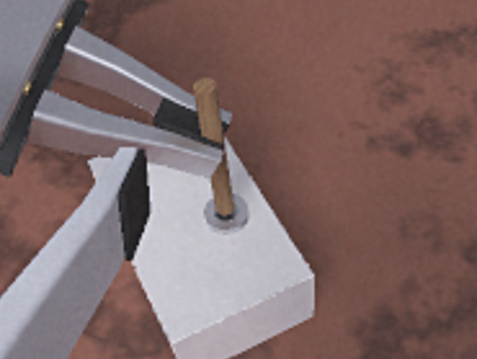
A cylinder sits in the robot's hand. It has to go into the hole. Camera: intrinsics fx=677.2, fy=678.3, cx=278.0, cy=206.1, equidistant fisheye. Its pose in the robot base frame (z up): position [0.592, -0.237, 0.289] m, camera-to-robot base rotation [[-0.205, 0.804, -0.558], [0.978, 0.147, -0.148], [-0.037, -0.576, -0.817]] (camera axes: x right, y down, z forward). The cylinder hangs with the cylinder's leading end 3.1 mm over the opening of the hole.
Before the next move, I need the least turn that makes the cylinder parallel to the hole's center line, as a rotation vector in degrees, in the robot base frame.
[0, 0, 0]
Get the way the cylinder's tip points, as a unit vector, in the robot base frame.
[0.00, 0.00, -1.00]
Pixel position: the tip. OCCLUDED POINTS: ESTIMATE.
[225, 207]
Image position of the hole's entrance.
[226, 210]
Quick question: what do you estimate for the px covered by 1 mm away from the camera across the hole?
1.8
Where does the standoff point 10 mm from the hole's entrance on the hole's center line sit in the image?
[223, 197]
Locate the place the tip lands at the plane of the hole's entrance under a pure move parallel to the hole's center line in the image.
[225, 211]
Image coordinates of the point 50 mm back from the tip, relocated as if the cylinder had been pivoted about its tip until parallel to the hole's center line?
[212, 132]
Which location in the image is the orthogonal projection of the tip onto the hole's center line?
[225, 206]
